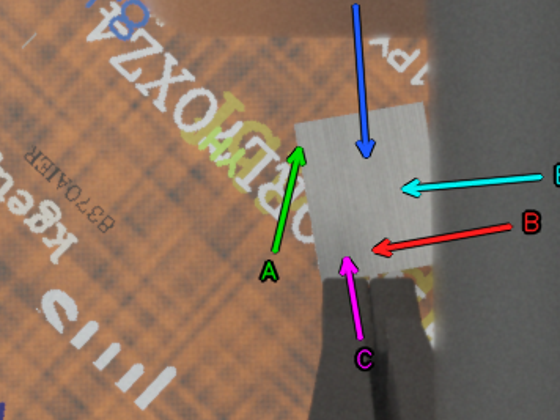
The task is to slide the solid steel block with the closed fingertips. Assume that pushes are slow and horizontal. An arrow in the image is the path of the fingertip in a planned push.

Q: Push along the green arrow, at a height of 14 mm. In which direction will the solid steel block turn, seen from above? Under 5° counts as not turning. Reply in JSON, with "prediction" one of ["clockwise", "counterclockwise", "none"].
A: {"prediction": "clockwise"}
